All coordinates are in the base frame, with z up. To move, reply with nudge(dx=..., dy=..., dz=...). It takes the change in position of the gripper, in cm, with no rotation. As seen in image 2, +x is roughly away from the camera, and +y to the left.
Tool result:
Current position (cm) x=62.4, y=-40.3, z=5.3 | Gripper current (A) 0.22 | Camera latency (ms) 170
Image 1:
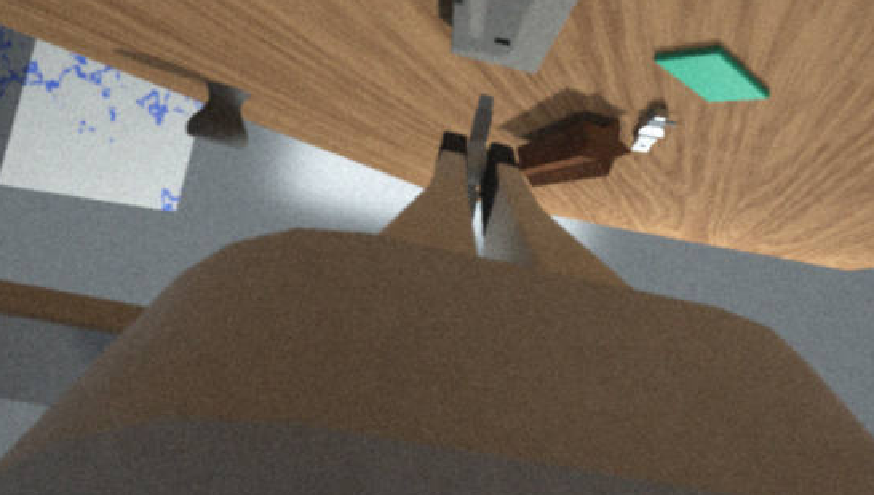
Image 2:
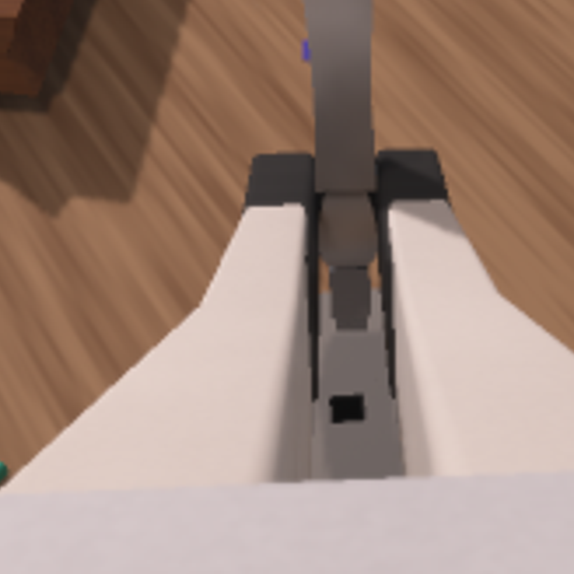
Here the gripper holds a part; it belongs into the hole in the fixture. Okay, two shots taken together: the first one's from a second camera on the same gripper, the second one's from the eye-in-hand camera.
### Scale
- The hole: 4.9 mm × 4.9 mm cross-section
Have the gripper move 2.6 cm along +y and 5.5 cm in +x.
nudge(dx=5.5, dy=2.6, dz=0.0)

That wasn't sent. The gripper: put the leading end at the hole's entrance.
nudge(dx=0.0, dy=0.1, dz=-2.0)
